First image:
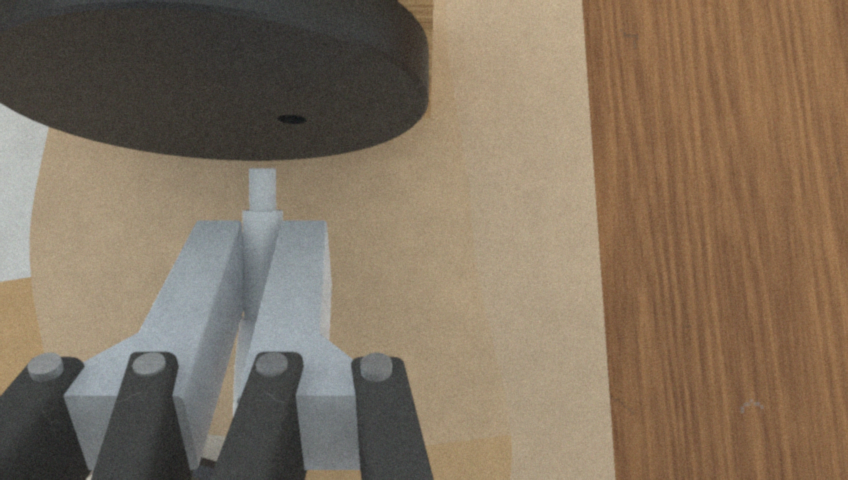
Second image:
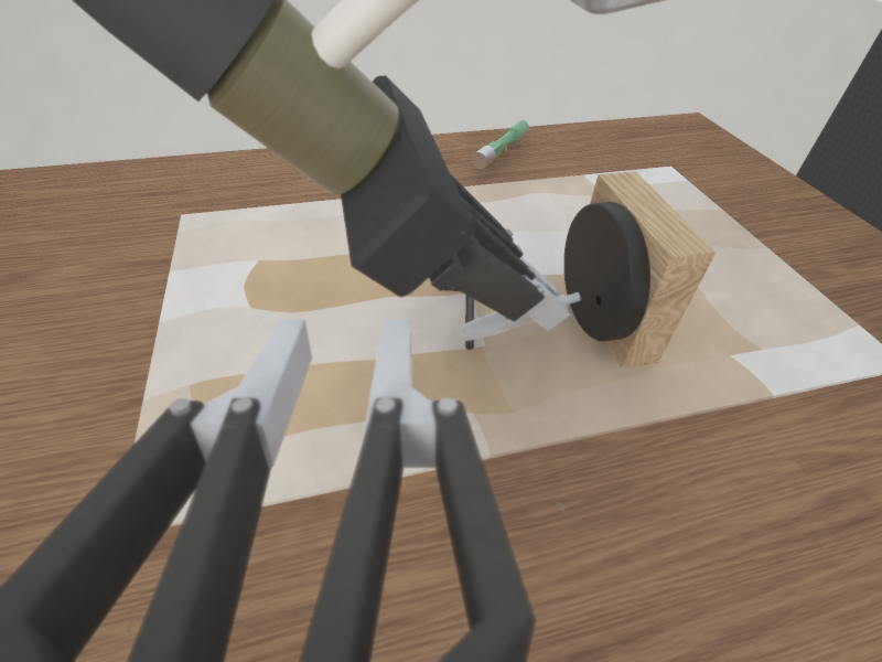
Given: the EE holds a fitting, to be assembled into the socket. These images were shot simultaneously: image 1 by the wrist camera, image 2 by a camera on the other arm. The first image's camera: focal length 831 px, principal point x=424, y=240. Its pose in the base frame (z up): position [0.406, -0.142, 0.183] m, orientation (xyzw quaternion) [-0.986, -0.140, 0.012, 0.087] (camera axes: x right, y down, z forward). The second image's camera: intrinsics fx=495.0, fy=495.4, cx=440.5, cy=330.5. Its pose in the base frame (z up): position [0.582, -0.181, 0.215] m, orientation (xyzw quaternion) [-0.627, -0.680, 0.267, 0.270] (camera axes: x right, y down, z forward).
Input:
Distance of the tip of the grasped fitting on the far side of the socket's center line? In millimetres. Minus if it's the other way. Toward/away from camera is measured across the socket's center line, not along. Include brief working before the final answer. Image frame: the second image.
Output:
The second image: tip at x=578, y=296, socket at x=598, y=300
The first image: tip at x=262, y=168, socket at x=292, y=119
Let g be the gap along the axis, d the offset away from the second image's camera, and s the offset downward in the second image
s ≈ -3.6 mm
In the second image it looks 10.3 mm out along the axis: 0.88 g + 0.47 d = 10.3
In the first image it looks -5.3 mm across the axis (right is positive): -0.59 d + 0.81 s = -5.3
Solving: g = 9.5 mm, d = 4.0 mm
=> 4.0

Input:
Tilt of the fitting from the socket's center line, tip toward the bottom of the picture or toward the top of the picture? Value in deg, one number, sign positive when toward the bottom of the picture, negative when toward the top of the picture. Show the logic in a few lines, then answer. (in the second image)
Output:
Tip at x=578, y=296
50 mm back along its center line: x=494, y=323
If it were straight, that would be at x=494, y=306
The difference has a component of 16.4 px toward the bottom of the picture
At about 1.78 px/mm, that's 16.4 / 1.78 = 9.2 mm
Its back end leans asin(9.2 / 50) = 11° that way, so its tip points toward the top of the picture
=> -11

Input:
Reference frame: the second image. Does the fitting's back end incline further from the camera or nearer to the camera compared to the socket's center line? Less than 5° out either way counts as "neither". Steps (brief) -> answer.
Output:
If it were straight, the fitting would be seen about 64° from end-on
It's seen about 76° from end-on
Its back end leans 76 - 64 = 12° further from the camera, so its tip points nearer to the camera
=> Further
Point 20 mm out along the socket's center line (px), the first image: x=288, y=222
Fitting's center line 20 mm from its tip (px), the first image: x=263, y=273
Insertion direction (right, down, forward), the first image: [0.00, -0.98, 0.18]
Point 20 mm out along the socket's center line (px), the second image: x=565, y=304
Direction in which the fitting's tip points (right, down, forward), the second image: [0.95, -0.31, -0.03]
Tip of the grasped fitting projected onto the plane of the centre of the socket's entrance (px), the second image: x=594, y=294
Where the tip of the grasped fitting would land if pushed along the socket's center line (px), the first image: x=264, y=119
